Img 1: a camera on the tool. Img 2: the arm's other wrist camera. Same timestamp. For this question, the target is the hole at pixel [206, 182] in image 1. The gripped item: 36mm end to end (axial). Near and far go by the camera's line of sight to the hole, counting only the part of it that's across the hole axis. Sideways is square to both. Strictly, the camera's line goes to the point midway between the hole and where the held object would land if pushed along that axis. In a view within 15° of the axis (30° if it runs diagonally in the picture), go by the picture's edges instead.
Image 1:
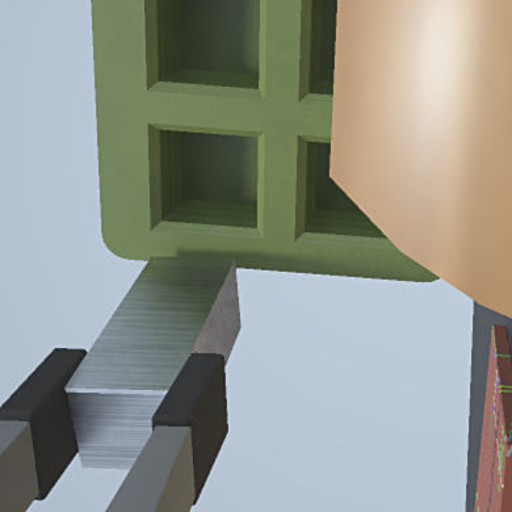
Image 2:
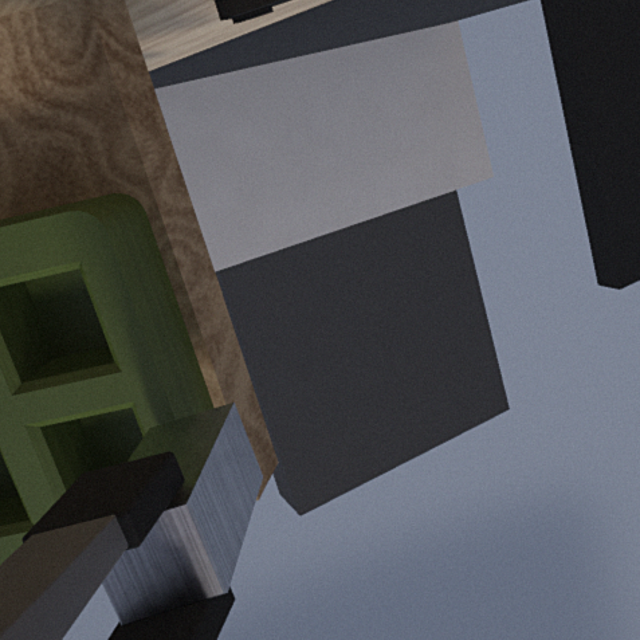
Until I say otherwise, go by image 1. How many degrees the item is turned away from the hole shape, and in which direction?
3° counterclockwise
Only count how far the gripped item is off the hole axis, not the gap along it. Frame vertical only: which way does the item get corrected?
Toward the top
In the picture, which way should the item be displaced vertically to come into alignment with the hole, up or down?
Up
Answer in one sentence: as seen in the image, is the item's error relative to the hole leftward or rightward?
Its error is leftward.
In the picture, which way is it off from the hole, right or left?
left
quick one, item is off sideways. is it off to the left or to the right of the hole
to the left
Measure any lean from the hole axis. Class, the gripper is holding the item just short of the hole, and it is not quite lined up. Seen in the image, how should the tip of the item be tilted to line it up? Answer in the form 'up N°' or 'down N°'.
down 8°
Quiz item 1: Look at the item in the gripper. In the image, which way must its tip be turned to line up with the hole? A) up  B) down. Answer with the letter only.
B
